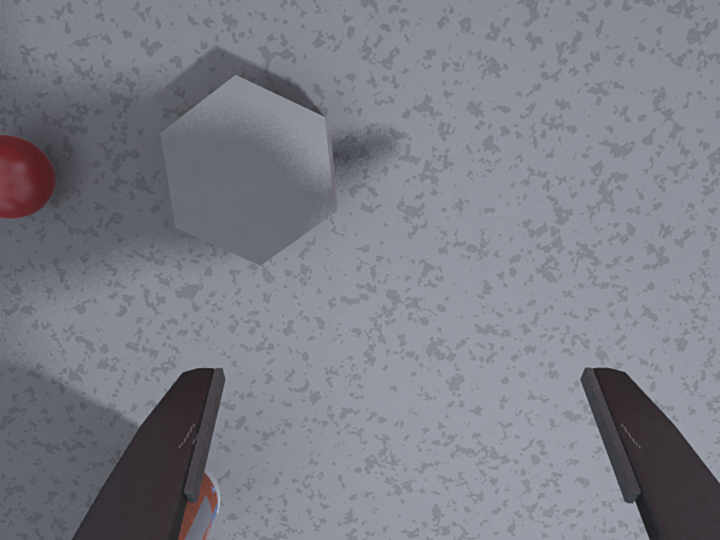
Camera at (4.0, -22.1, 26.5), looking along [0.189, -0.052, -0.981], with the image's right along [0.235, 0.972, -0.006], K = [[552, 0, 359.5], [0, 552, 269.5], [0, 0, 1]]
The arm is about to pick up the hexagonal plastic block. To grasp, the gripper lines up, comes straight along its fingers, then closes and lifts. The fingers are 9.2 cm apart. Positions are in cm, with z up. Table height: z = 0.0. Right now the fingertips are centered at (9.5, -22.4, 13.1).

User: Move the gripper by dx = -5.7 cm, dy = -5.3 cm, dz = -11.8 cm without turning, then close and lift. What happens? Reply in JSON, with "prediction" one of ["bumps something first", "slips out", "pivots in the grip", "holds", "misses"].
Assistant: {"prediction": "holds"}

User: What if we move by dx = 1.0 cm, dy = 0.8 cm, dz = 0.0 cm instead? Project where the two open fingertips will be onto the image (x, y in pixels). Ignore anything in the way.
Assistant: (265, 401) and (619, 401)

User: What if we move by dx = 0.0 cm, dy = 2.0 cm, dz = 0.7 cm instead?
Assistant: (294, 365) and (672, 365)

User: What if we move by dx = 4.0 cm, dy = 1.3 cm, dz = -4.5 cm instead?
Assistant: (324, 420) and (587, 420)

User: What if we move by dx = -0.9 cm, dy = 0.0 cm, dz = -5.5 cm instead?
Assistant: (255, 289) and (516, 289)

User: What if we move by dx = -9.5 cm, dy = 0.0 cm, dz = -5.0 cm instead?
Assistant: (178, 35) and (471, 34)

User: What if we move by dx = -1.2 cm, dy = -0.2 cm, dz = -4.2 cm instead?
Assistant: (239, 292) and (519, 292)

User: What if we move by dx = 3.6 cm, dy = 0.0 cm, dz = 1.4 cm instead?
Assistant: (251, 526) and (626, 527)

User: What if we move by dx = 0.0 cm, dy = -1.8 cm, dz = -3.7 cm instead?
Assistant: (199, 341) and (482, 341)
